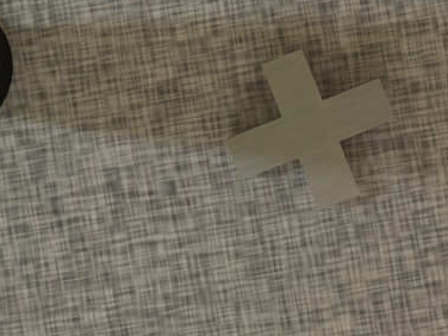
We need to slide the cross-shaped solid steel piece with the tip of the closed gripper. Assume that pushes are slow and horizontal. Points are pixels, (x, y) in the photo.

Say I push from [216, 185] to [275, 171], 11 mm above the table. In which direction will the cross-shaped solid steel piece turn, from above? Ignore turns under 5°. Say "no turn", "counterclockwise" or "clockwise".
counterclockwise
